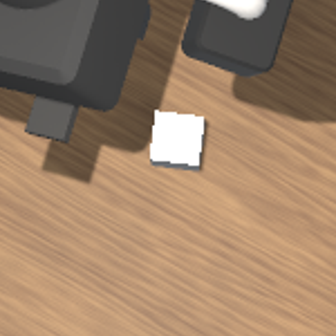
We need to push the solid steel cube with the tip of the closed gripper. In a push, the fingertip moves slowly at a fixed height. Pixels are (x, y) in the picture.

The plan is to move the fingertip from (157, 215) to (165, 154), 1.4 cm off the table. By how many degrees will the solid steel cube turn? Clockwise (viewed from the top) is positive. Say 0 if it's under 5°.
21
